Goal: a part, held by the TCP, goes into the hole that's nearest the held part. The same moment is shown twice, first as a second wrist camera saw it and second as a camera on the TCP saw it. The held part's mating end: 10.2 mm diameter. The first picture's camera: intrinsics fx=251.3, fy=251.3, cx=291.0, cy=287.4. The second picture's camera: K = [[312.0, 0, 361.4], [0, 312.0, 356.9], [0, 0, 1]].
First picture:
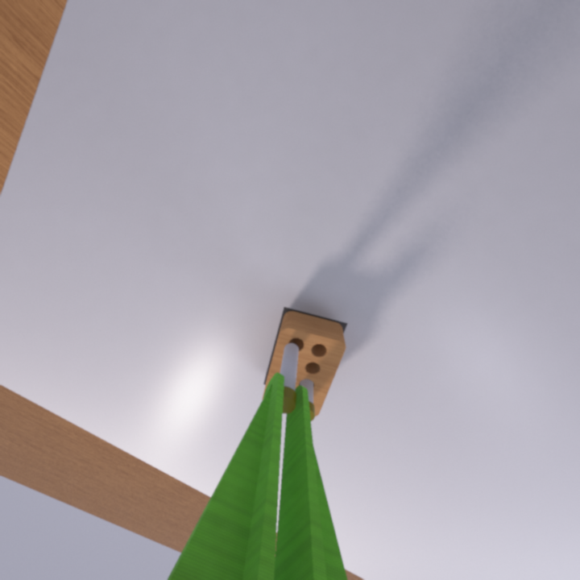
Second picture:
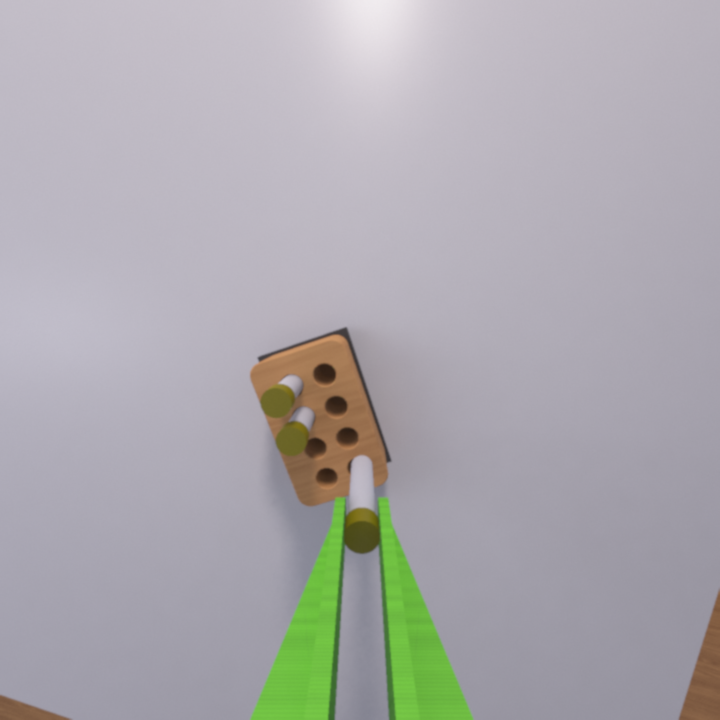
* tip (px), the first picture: (291, 348)
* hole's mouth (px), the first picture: (296, 344)
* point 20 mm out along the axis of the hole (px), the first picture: (294, 363)
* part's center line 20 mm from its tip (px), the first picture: (289, 367)
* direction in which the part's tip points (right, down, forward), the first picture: [0.08, -0.38, 0.92]
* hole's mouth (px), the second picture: (358, 468)
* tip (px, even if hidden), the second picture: (361, 464)
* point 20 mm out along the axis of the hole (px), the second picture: (357, 491)
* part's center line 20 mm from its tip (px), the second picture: (361, 487)
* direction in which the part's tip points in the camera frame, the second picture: [0.00, -0.15, 0.99]
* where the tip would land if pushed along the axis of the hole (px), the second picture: (361, 462)
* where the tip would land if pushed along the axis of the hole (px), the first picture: (291, 346)
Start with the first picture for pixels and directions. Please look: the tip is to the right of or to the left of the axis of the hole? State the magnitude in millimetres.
3.1 mm left
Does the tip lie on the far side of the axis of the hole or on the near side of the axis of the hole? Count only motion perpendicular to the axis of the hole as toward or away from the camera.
far side
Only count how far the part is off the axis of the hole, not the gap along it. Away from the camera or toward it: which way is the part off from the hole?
away
